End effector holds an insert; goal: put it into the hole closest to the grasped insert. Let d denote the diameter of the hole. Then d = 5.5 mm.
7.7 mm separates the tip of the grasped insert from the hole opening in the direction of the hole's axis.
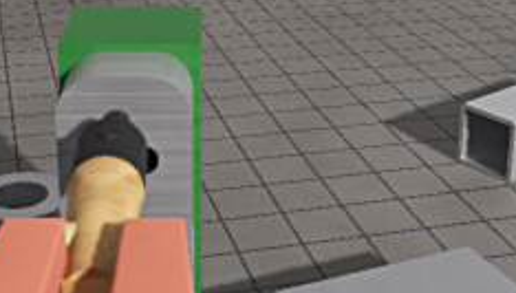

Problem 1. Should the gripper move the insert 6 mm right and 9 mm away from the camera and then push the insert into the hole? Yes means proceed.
Yes. It's already straight, so go ahead.
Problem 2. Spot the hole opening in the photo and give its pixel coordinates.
[143, 160]
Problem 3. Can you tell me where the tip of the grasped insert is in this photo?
[116, 123]
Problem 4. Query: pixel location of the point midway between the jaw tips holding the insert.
[95, 264]
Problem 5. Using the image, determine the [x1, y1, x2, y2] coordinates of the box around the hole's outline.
[127, 145, 159, 174]
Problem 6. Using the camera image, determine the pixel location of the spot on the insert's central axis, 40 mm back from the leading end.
[98, 244]
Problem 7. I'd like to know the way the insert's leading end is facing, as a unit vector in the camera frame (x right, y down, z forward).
[-0.04, -0.27, 0.96]
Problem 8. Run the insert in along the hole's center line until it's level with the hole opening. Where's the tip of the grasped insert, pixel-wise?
[120, 105]
